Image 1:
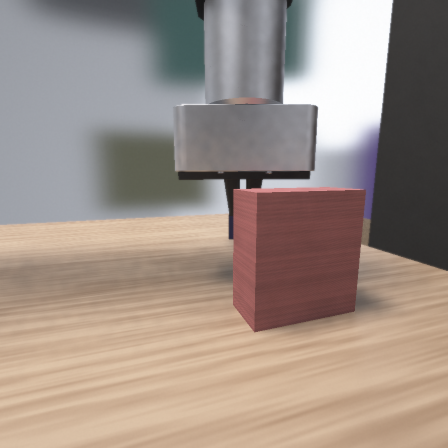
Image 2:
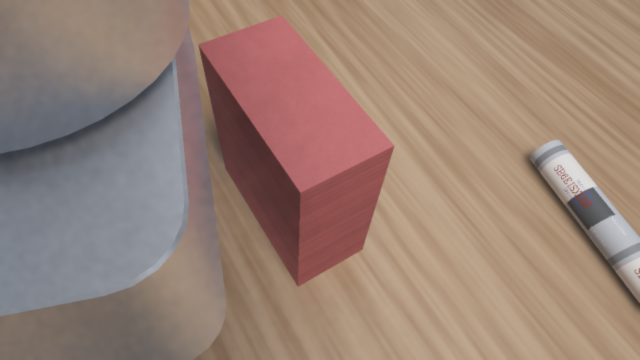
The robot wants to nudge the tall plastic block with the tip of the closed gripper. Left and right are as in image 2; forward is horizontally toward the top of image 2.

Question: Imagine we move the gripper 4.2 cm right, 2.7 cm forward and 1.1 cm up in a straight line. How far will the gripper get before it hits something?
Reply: About 3.5 cm
